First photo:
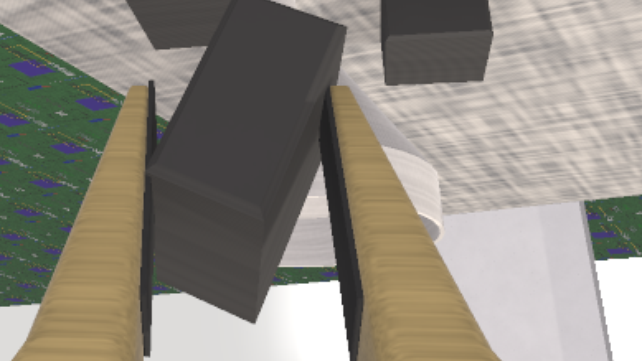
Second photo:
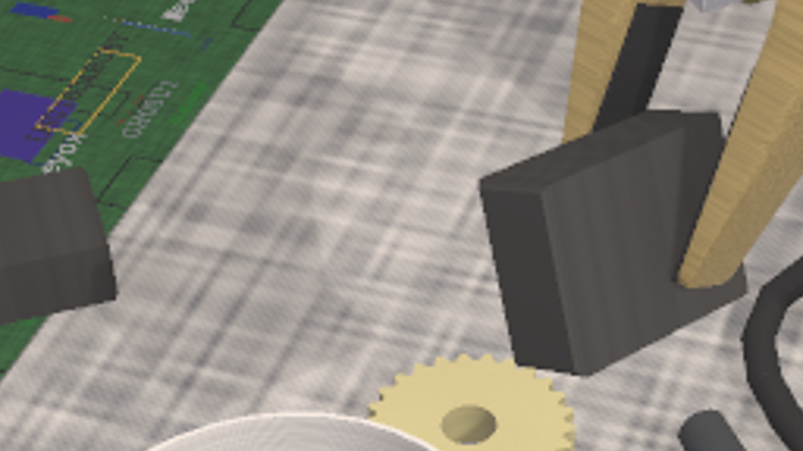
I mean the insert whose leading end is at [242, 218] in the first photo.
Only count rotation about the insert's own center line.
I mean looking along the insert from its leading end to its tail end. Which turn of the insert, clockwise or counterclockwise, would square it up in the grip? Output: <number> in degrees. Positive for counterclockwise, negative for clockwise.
-24
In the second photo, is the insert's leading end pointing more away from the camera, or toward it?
toward
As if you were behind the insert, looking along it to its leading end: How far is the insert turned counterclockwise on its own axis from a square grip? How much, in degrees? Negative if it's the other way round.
-24
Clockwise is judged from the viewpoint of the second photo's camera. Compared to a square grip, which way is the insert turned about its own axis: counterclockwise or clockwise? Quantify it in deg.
24 degrees counterclockwise
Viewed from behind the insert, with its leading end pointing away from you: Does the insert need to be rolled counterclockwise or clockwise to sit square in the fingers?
counterclockwise
